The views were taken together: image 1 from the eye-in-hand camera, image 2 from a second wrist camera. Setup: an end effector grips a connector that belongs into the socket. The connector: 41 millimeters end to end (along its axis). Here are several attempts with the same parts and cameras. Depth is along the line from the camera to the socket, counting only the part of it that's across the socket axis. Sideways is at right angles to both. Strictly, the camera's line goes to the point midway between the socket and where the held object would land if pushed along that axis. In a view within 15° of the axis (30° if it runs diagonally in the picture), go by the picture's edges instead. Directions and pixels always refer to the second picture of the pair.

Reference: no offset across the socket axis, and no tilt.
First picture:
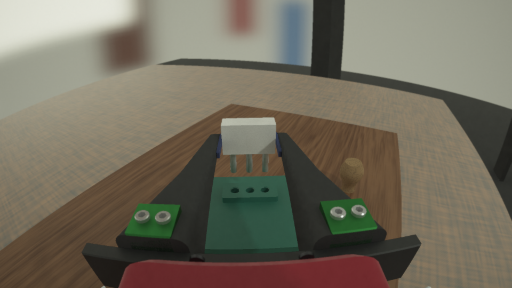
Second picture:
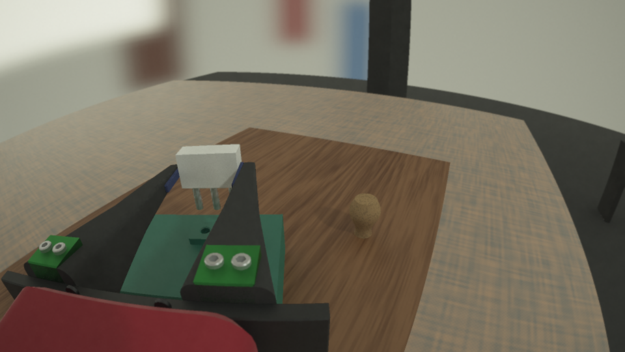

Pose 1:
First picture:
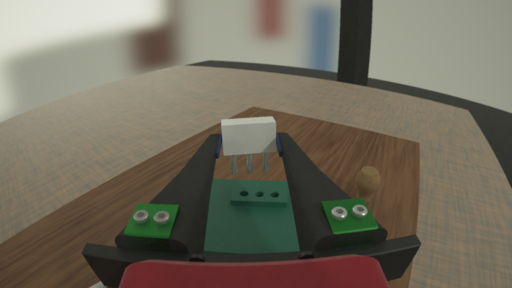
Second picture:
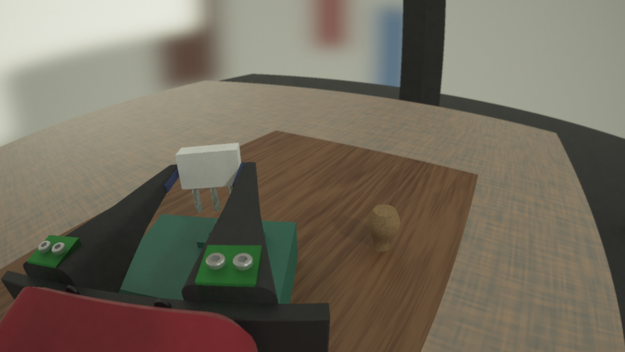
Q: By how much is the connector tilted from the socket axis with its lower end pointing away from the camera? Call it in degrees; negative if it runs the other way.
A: -3
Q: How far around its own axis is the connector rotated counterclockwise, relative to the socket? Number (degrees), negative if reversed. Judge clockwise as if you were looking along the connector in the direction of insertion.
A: 11
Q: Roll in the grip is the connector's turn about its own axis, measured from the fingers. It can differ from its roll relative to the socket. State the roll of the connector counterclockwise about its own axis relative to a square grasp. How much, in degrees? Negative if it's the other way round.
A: 5
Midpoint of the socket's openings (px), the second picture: [230, 235]
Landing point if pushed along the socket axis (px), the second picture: [221, 232]
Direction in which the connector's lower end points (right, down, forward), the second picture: [0.03, 0.92, 0.40]

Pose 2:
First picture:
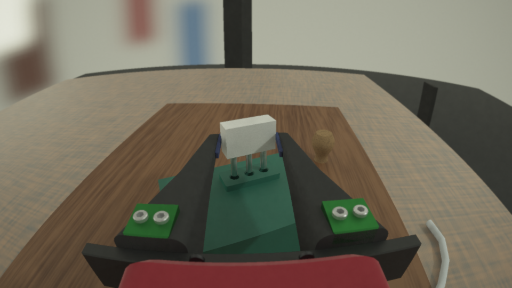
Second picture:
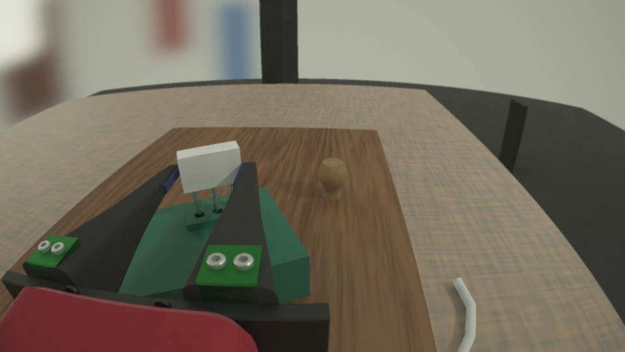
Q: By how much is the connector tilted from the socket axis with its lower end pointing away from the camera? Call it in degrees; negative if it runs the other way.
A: 0
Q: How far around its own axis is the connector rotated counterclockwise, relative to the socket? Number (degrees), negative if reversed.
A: 0
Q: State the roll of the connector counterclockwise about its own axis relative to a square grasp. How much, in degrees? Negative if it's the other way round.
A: 22
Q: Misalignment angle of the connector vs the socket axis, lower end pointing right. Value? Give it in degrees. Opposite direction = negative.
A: 0
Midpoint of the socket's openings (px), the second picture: [217, 210]
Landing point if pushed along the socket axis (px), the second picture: [217, 210]
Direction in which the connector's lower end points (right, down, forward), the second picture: [0.01, 0.89, 0.46]

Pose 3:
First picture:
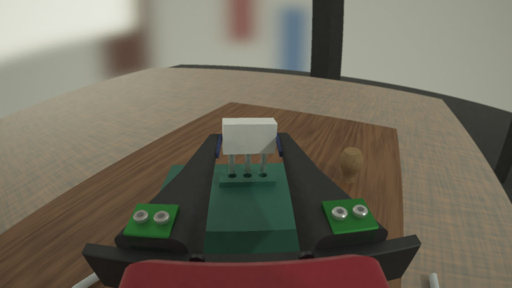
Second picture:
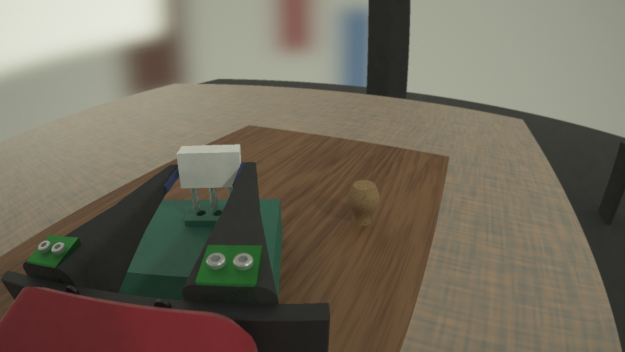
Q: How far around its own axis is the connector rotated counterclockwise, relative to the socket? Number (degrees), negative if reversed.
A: 7
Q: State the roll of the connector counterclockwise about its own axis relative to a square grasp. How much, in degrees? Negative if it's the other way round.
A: 7
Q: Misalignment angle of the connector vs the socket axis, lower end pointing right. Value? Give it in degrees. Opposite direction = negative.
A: -3
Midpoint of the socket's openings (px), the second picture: [217, 212]
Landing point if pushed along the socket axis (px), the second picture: [216, 216]
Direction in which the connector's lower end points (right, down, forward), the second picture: [-0.05, 0.91, 0.42]
